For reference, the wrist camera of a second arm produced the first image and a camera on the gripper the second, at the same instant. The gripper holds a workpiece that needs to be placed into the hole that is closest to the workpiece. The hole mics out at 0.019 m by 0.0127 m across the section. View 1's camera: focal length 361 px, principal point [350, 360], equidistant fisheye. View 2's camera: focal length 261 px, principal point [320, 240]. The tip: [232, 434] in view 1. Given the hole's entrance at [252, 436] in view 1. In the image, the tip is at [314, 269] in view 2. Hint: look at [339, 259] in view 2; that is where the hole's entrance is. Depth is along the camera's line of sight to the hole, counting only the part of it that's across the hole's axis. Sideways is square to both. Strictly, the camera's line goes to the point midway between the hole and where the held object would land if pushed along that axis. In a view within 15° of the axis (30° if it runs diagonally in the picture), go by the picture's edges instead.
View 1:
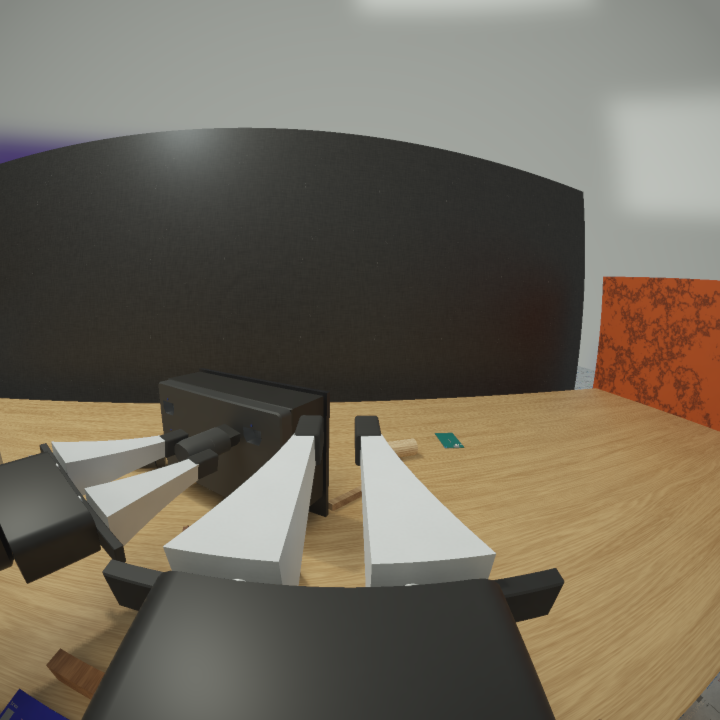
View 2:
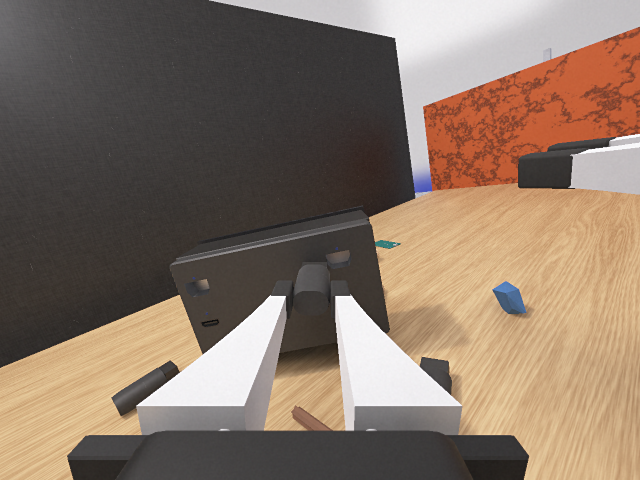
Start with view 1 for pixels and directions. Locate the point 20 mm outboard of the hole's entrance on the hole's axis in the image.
[234, 444]

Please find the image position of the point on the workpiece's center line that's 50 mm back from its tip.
[183, 455]

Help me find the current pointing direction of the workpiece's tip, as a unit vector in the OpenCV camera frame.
[0.48, -0.16, 0.86]

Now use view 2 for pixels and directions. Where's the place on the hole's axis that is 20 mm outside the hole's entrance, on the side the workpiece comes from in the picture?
[340, 269]

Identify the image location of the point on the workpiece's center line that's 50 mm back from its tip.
[310, 302]

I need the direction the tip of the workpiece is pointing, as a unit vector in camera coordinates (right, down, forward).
[0.03, -0.28, 0.96]

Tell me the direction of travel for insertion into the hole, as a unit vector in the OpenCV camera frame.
[0.01, -0.25, 0.97]

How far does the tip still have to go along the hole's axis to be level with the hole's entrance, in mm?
3 mm

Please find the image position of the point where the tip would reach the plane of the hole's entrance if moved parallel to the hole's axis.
[315, 267]

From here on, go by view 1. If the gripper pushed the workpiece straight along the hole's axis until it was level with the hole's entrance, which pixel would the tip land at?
[234, 433]

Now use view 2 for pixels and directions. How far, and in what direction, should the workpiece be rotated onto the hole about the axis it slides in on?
12.4 degrees counterclockwise

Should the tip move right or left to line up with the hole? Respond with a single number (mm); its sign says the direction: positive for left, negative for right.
-19

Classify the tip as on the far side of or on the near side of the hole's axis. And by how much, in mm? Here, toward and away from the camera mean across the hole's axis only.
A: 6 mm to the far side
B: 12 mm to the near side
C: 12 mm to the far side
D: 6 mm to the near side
A

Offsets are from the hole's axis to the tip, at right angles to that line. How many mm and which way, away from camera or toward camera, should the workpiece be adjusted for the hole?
6 mm toward the camera.

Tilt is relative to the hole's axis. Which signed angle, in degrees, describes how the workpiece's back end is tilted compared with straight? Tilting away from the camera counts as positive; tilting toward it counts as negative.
+1.6°
